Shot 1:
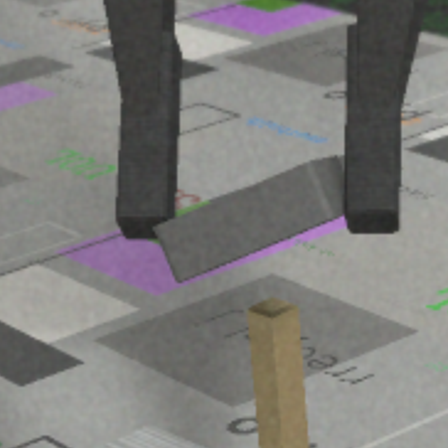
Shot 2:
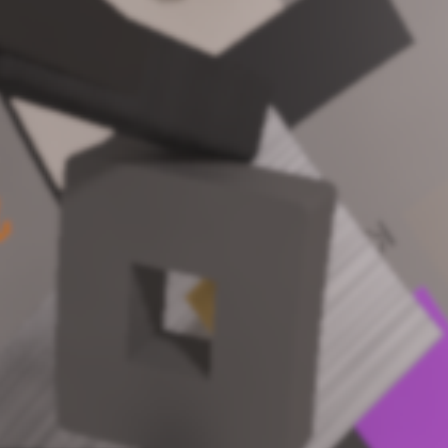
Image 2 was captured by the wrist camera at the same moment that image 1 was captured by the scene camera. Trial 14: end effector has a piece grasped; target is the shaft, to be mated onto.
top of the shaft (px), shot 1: [272, 304]
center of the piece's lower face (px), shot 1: [270, 245]
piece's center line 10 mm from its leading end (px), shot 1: [248, 192]
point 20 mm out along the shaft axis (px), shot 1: [263, 196]
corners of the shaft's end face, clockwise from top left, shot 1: [252, 305], [272, 296], [292, 303], [271, 312]
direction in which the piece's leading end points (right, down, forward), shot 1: [0.38, 0.92, 0.12]
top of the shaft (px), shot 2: [217, 299]
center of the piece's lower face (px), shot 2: [206, 291]
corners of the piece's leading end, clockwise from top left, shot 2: [109, 132], [340, 182], [313, 443], [95, 393]
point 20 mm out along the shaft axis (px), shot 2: [208, 295]
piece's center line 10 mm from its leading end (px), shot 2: [170, 321]
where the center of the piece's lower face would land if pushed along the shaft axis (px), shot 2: [211, 294]
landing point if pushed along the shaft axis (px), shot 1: [275, 302]
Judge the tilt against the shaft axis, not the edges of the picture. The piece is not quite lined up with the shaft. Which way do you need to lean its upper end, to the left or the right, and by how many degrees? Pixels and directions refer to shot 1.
To the right, 18°
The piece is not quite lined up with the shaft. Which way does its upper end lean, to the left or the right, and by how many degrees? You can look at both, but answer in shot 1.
To the left, 18°
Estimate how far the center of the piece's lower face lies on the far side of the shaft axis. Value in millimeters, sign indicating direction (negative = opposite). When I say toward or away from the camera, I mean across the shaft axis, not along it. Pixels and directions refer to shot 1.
1
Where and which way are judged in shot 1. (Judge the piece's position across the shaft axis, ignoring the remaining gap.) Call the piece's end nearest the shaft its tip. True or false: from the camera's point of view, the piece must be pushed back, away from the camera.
False
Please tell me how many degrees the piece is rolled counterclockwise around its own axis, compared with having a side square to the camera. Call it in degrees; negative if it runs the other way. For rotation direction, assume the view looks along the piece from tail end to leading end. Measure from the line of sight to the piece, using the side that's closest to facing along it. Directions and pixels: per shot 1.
-12
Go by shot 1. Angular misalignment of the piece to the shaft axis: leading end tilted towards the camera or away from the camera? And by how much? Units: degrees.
towards, 21 degrees
